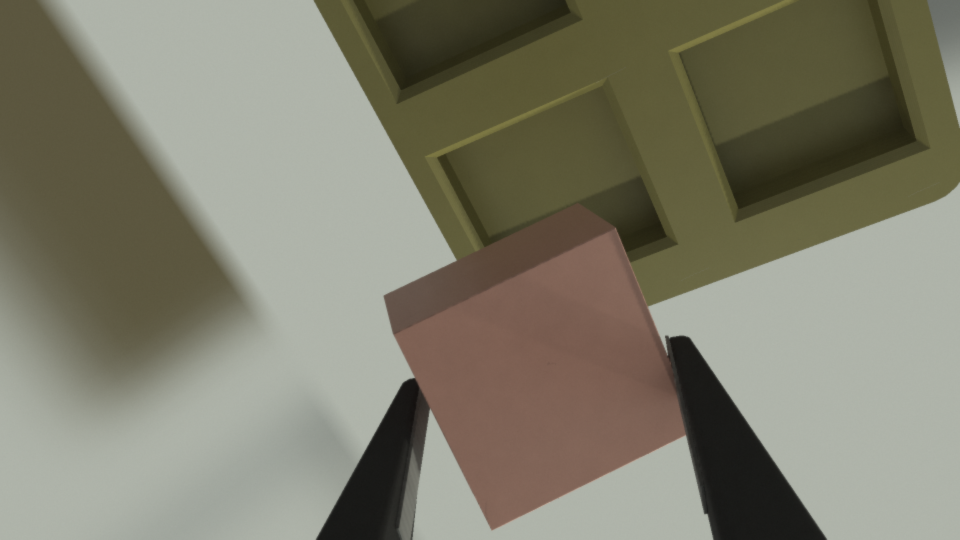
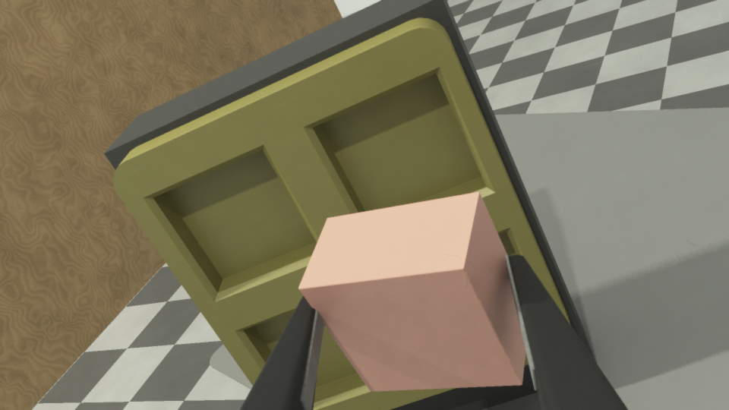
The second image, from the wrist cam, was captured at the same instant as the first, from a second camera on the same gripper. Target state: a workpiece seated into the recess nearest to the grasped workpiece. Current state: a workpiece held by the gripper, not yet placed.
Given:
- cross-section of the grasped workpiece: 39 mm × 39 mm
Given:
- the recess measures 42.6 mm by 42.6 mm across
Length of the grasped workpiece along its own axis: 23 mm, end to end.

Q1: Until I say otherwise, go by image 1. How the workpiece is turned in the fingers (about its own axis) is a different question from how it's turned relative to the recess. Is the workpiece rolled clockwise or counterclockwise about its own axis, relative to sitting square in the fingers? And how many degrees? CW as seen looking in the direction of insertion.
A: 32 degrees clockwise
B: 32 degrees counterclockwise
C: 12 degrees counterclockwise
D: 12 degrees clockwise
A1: C

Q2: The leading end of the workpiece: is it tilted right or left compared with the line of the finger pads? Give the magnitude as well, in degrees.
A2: Left, 15 degrees

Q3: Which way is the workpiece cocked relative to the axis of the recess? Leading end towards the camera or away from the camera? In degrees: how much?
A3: Away, 15 degrees

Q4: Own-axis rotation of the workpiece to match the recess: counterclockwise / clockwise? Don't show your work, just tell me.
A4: Counterclockwise

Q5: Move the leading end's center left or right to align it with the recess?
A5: Right

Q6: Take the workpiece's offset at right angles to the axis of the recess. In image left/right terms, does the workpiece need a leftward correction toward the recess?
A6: No

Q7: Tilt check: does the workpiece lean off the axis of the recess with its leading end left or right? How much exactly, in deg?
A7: Left, 13 degrees

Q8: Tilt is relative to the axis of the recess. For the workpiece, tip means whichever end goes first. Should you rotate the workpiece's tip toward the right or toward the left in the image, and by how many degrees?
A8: Toward the right, 13°
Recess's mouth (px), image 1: (553, 201)
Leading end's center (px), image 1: (522, 340)
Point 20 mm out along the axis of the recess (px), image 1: (555, 239)
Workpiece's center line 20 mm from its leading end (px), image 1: (547, 377)
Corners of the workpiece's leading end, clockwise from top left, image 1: (383, 295), (577, 202), (652, 382), (470, 471)
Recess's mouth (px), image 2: (400, 160)
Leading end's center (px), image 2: (430, 262)
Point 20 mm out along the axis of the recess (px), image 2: (401, 188)
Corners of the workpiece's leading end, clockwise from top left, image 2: (327, 217), (479, 191), (530, 307), (390, 320)
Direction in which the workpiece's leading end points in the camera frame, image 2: [0.25, -0.67, 0.70]
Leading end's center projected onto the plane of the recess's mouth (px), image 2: (422, 159)
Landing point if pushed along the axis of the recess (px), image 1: (525, 201)

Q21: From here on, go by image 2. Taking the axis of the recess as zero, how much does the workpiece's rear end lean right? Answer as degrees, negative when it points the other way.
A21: -13
